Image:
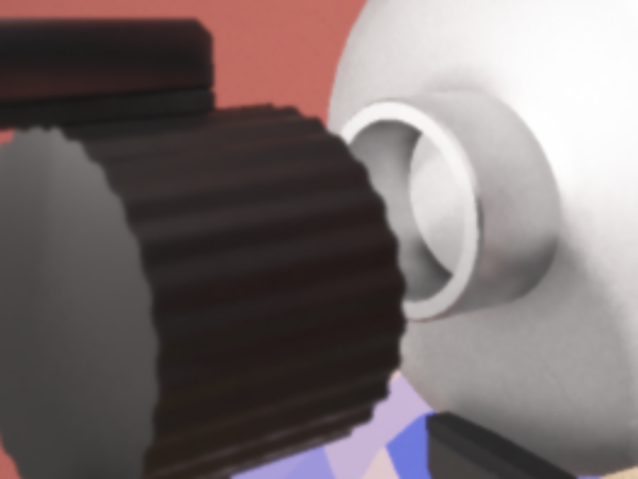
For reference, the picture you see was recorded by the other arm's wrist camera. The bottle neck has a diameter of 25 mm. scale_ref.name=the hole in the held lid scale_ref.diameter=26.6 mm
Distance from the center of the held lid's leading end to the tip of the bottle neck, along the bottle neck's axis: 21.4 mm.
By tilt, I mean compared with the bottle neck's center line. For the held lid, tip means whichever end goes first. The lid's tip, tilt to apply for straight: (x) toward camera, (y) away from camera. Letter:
x
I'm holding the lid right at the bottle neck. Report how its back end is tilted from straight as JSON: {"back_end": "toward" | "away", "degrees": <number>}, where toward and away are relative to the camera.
{"back_end": "toward", "degrees": 3}
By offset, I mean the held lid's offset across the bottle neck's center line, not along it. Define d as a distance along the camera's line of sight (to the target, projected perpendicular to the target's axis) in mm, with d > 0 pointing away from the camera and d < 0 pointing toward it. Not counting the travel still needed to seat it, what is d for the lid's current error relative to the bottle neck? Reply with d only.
-6
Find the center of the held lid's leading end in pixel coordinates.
(283, 268)
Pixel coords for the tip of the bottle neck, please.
(396, 209)
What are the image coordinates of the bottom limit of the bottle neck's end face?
(420, 318)
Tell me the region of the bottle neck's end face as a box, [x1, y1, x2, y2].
[327, 102, 477, 318]
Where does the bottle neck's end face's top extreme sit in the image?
(373, 105)
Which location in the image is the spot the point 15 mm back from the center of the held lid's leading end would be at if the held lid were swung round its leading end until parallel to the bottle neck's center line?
(152, 294)
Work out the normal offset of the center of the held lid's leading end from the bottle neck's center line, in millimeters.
7
